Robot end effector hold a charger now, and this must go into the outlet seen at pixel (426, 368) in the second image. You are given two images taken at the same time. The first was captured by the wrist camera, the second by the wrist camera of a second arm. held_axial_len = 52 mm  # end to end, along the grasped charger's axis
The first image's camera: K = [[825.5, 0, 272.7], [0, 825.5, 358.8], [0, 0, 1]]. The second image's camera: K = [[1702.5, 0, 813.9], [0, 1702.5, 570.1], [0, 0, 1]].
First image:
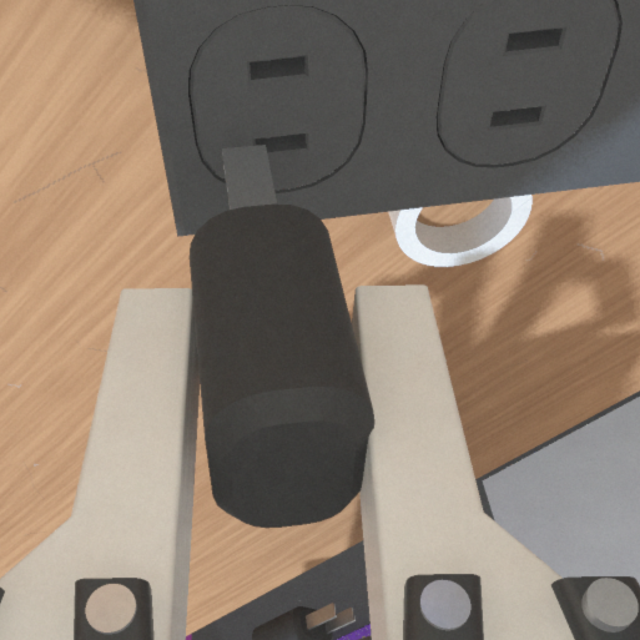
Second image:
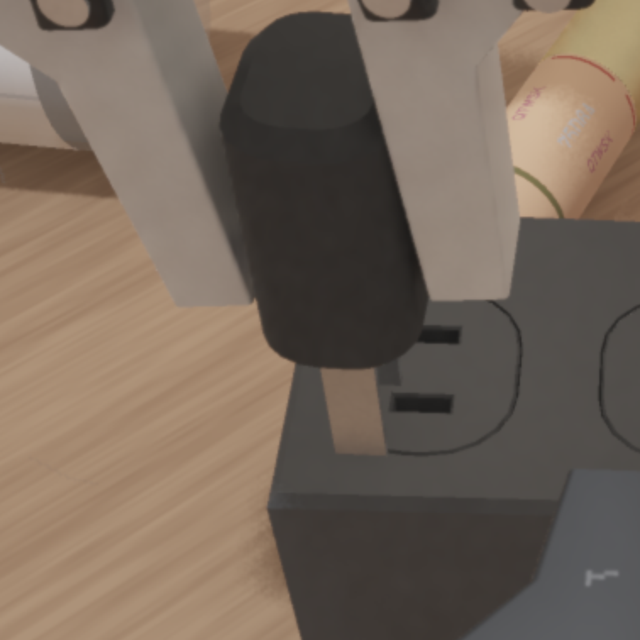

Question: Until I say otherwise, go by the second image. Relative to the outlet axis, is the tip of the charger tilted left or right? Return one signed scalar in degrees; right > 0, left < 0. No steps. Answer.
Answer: -1
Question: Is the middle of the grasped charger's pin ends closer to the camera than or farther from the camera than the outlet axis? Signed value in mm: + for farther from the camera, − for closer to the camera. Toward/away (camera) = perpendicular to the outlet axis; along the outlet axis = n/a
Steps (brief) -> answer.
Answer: The second image: tip at x=370, y=416, outlet at x=426, y=368
The first image: tip at x=245, y=184, outlet at x=279, y=109
Let g be the gap along the axis, d the offset away from the second image's camera, and s the offset to the right in the second image
s ≈ -8.1 mm
In the second image it looks -5.5 mm out along the axis: 0.69 g + 0.72 d + 0.02 s = -5.5
In the first image it looks 9.5 mm out along the axis: 0.6 g - 0.8 d - 0.06 s = 9.5
Solving: g = 2.3 mm, d = -9.6 mm
Answer: -9.6
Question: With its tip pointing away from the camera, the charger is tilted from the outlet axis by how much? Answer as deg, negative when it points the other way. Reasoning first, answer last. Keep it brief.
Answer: Tip at x=370, y=416
50 mm back along its center line: x=318, y=83
If it were straight, that would be at x=315, y=98
The difference has a component of 15.0 px farther from the camera
At about 5.94 px/mm, that's 15.0 / 5.94 = 2.5 mm
Its back end leans asin(2.5 / 50) = 3° that way, so its tip points closer to the camera
Answer: -3
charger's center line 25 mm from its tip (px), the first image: x=264, y=304
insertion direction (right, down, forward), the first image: [-0.13, -0.79, 0.60]
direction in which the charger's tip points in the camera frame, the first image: [-0.12, -0.76, 0.64]
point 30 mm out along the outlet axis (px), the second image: x=403, y=194
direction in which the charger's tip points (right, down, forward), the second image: [-0.09, 0.64, 0.76]
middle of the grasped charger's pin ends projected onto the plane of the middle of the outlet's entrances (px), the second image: x=372, y=428
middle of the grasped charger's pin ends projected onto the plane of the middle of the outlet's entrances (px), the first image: x=243, y=174
